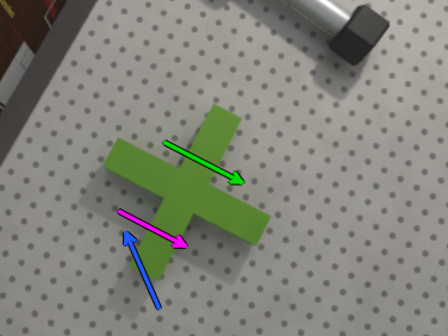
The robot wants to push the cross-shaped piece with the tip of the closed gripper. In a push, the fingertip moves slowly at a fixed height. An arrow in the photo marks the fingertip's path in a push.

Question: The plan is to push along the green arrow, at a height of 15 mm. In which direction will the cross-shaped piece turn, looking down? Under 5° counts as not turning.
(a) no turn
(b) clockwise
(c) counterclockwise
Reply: b
